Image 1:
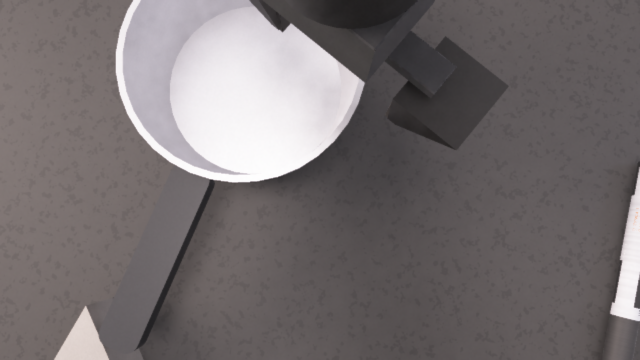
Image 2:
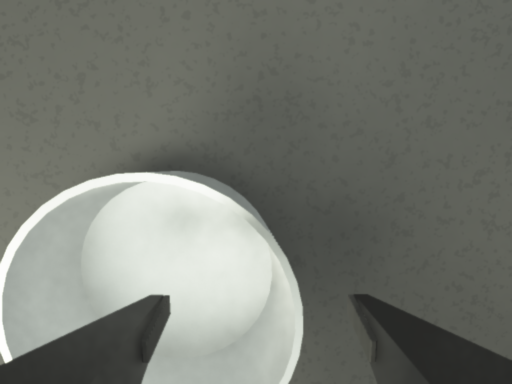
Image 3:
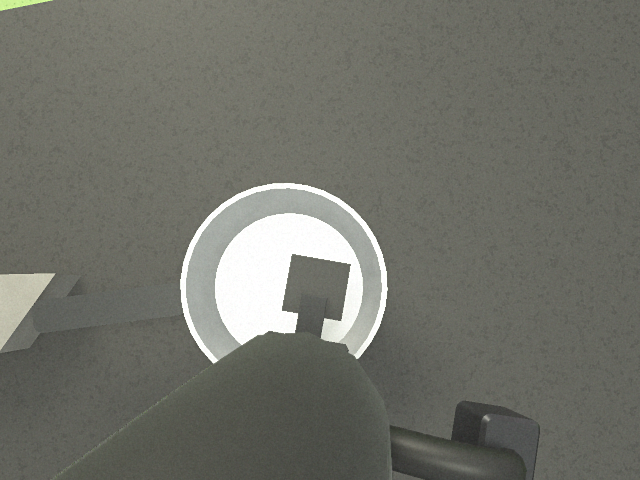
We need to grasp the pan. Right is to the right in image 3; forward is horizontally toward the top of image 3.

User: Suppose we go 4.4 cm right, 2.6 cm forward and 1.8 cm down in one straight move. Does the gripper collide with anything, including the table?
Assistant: No
